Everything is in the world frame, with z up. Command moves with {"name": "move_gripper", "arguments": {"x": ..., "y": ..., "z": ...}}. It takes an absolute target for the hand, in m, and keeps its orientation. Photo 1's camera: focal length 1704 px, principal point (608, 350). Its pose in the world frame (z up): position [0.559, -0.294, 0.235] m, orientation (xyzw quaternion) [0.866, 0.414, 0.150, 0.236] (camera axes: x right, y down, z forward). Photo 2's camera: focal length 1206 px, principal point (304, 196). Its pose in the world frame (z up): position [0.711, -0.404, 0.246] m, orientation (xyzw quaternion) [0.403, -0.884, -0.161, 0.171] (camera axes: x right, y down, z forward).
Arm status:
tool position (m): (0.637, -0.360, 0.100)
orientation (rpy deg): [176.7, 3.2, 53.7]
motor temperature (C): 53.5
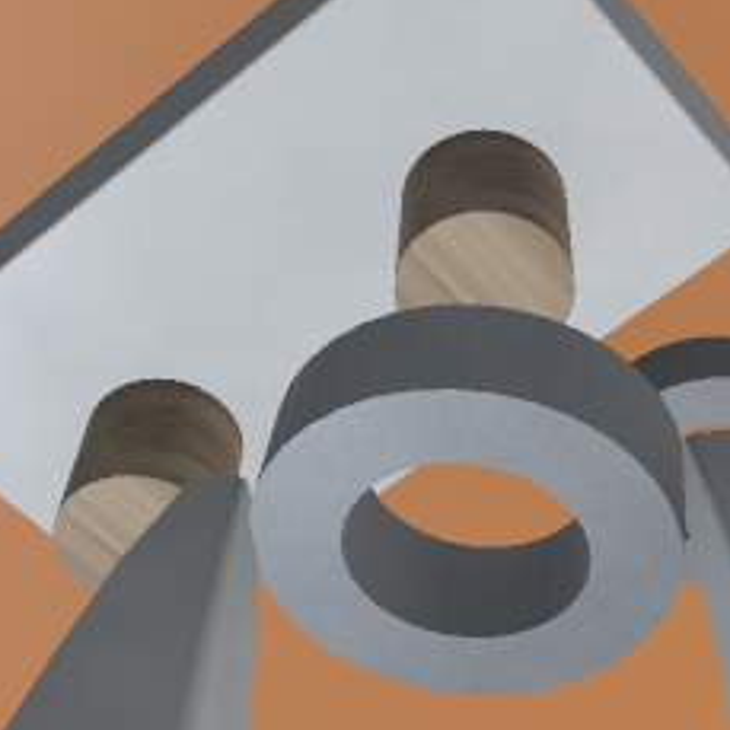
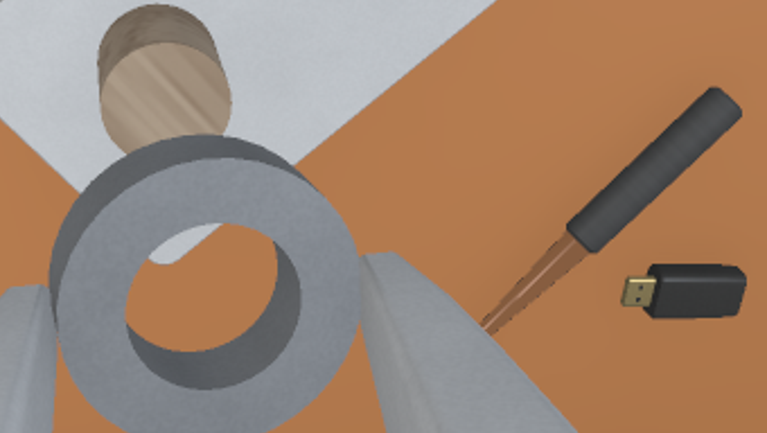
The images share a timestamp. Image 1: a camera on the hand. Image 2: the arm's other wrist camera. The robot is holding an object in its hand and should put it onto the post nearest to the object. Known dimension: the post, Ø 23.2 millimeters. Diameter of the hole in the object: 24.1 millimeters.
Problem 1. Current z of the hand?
0.100

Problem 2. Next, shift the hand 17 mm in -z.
{"name": "move_gripper", "arguments": {"x": 0.637, "y": -0.360, "z": 0.083}}
